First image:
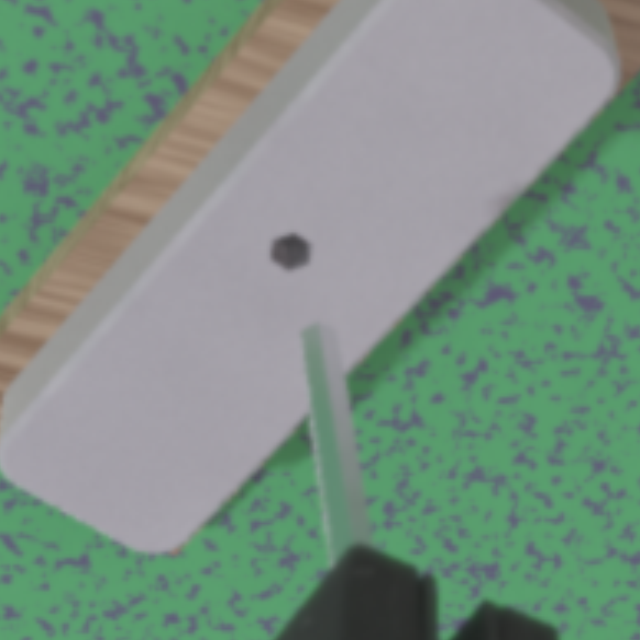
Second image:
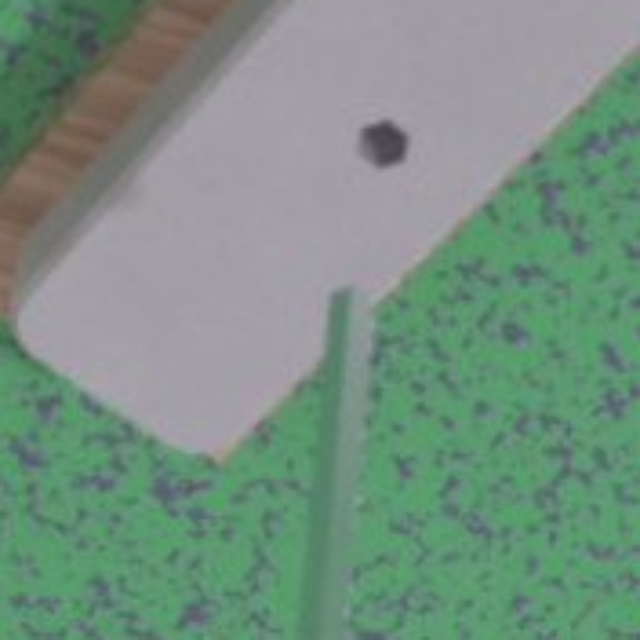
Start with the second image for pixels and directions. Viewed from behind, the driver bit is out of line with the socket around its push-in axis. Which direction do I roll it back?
Clockwise
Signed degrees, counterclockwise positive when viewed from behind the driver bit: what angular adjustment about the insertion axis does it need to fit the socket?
-8
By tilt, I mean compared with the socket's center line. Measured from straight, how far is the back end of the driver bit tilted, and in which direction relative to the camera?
9°, away from the camera
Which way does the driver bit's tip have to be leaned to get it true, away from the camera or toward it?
Away
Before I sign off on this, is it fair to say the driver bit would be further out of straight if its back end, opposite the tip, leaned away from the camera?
Yes
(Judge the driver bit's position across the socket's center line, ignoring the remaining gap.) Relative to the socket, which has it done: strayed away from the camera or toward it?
away
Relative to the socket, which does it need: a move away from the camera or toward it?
toward
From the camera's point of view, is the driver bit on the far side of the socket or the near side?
The far side
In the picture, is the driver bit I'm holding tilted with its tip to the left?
No
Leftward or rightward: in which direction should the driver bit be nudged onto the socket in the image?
Rightward
